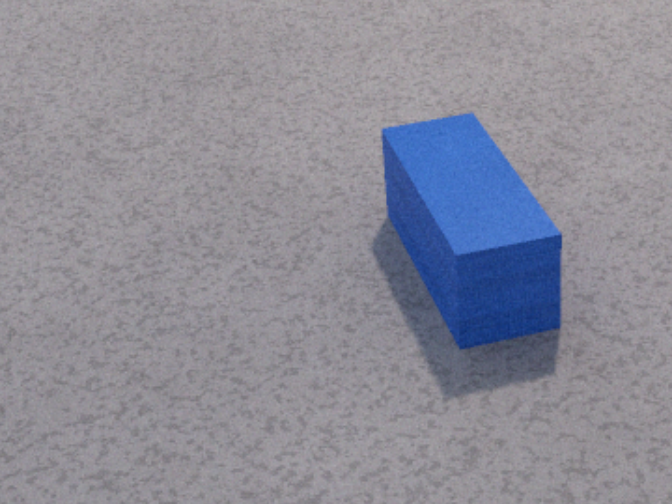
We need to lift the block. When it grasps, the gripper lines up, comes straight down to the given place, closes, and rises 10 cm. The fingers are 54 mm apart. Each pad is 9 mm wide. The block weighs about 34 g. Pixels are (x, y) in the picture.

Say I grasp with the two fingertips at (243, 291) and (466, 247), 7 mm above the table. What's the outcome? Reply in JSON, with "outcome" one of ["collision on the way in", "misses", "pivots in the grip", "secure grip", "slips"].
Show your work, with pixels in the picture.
Way in: a finger hits the block at (471, 190).
Answer: {"outcome": "collision on the way in"}
